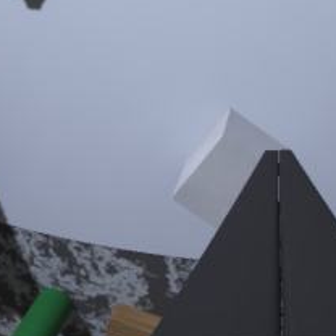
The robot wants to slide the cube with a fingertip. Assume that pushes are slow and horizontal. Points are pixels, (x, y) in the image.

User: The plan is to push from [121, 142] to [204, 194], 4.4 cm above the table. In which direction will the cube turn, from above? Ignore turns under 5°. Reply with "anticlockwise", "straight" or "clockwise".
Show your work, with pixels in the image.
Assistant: In the image, it goes mostly right.
The center of mass is at [236, 174]. Projected to the push's height, it's at [233, 189].
The push's line passes below the center of mass.
Pushing right, below the center of mass, turns it counterclockwise.
Answer: anticlockwise
